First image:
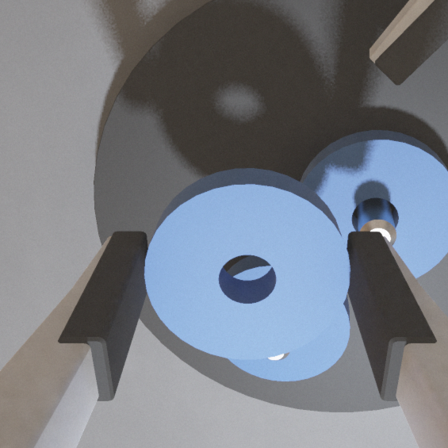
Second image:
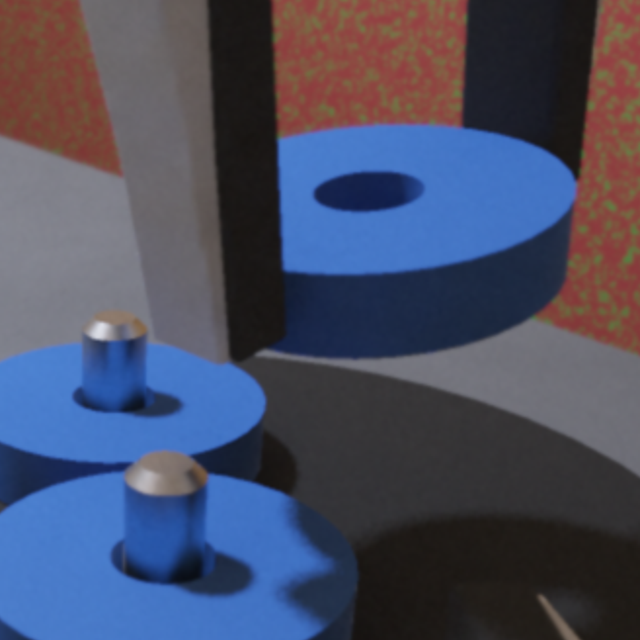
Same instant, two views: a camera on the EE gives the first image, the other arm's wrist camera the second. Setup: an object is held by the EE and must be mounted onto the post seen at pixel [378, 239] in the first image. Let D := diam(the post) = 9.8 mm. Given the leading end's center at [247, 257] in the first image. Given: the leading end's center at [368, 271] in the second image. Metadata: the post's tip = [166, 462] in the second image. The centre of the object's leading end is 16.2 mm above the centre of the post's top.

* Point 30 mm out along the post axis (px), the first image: [387, 303]
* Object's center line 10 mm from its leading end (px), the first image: [247, 279]
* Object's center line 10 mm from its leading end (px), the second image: [368, 191]
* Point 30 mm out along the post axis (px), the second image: [174, 199]
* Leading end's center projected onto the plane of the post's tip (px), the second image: [354, 394]
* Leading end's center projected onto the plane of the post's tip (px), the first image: [256, 228]
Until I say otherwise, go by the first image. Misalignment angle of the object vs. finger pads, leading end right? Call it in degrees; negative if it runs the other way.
0
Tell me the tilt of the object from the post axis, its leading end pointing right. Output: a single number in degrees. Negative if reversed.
-9
